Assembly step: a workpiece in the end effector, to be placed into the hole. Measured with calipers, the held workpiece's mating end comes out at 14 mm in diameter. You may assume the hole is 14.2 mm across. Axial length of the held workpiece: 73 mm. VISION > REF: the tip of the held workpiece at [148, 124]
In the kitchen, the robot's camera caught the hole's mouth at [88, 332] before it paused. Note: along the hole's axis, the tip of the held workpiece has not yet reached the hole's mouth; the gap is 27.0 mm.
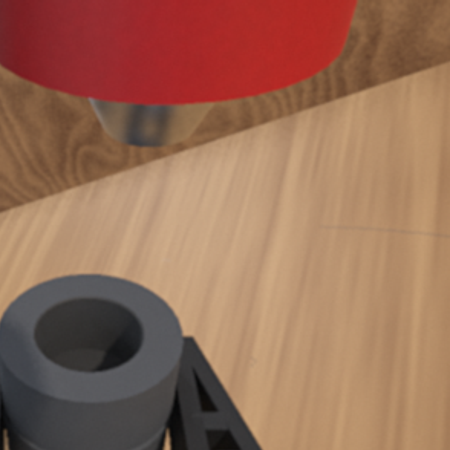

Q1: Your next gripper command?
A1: Shift the workpiece 5.4 mm left and 4.4 mm towards the camera. Then guide it straight in.
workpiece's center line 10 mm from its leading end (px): [157, 27]
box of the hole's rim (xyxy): [35, 297, 143, 370]
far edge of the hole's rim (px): [92, 297]
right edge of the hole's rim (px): [143, 335]
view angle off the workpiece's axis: 63 degrees
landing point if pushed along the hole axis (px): [131, 312]
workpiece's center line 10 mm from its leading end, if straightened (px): [157, 27]
